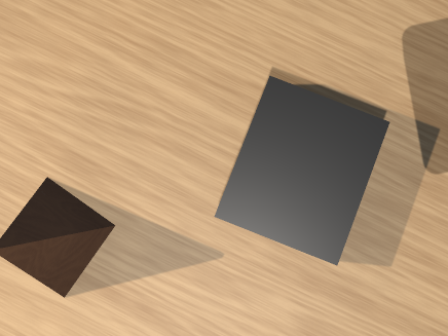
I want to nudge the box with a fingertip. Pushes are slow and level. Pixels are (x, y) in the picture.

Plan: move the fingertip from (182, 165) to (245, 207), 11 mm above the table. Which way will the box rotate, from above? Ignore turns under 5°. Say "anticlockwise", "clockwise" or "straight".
anticlockwise

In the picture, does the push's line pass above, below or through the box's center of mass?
Below it

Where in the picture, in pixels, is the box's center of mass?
(300, 170)

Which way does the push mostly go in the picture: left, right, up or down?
right
